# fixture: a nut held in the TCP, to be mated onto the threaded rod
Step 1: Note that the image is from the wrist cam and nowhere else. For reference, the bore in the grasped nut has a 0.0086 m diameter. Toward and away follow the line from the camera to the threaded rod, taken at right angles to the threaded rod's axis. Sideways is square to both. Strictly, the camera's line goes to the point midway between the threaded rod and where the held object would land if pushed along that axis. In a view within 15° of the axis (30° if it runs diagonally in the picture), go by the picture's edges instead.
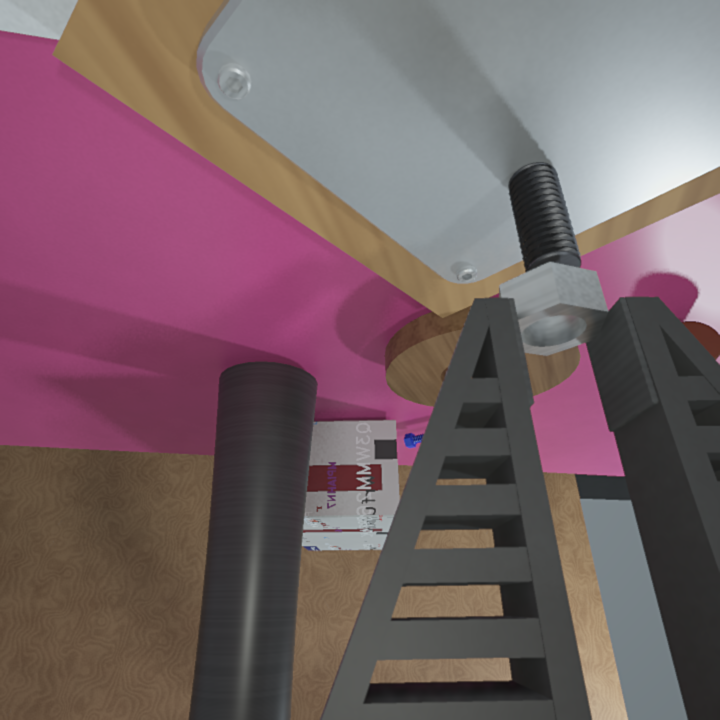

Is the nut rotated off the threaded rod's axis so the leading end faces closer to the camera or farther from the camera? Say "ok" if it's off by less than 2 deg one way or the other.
ok
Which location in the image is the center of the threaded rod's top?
[554, 270]
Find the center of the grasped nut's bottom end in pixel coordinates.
[543, 291]
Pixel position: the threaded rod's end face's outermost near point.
[550, 255]
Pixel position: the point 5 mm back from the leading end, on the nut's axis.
[550, 320]
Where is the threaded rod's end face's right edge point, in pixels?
[581, 262]
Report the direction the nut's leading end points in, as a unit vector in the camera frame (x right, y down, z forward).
[-0.01, -0.89, 0.46]
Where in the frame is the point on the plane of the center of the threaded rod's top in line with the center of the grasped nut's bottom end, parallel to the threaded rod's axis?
[539, 273]
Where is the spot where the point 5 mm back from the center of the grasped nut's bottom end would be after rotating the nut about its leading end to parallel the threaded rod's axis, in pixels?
[550, 320]
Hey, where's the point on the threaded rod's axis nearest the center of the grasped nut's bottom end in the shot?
[558, 288]
